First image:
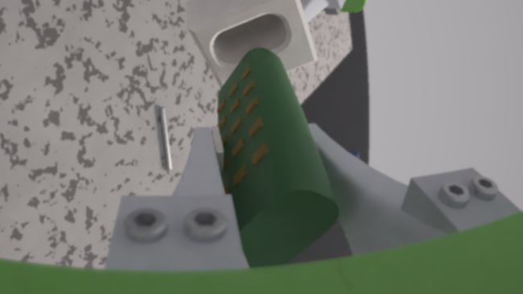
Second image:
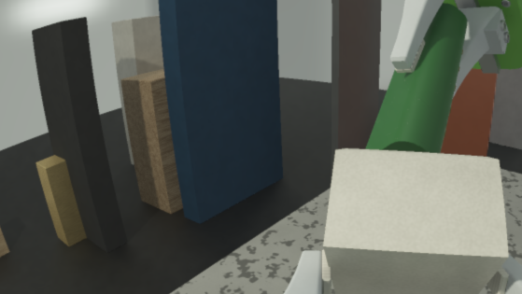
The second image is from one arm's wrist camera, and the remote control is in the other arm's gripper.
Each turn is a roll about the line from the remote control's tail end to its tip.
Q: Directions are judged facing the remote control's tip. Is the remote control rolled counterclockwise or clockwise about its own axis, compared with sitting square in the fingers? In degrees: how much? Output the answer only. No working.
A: 31° counterclockwise

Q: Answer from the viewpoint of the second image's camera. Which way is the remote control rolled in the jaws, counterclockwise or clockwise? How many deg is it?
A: 31° counterclockwise

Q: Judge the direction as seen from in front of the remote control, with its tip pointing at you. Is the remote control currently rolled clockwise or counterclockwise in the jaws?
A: Counterclockwise

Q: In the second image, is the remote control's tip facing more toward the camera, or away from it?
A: Toward
